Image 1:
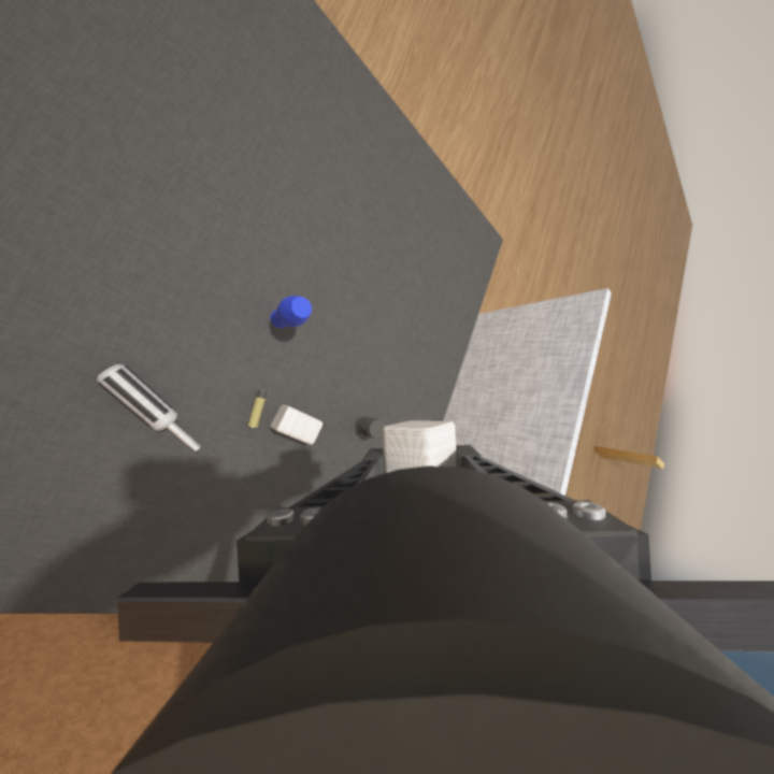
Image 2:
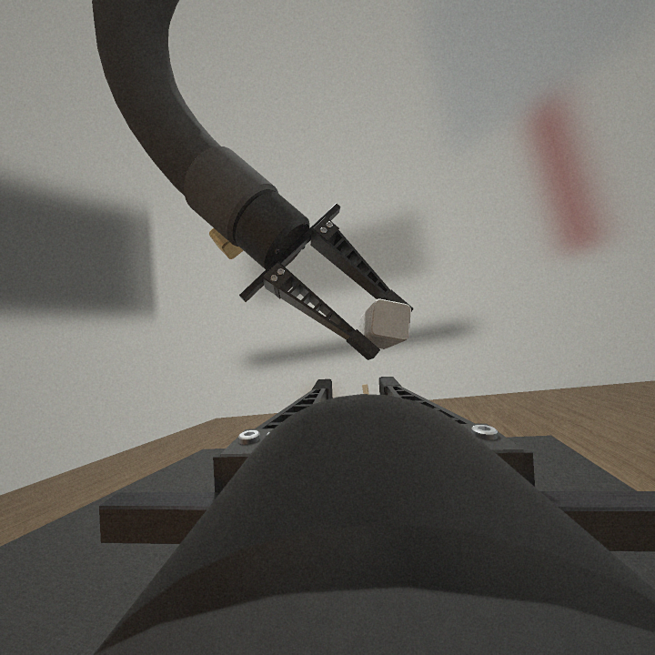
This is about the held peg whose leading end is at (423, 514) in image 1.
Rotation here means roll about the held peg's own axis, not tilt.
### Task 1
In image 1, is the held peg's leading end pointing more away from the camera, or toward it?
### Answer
Away

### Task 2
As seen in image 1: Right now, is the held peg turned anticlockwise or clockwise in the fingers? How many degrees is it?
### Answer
32° clockwise
